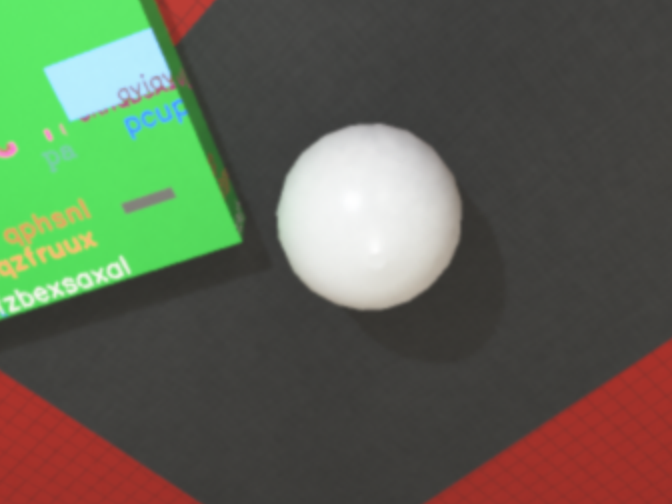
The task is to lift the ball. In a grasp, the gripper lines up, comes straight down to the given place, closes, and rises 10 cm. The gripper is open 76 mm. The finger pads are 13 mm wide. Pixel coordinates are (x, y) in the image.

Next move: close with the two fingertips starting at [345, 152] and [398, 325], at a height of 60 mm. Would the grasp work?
No.
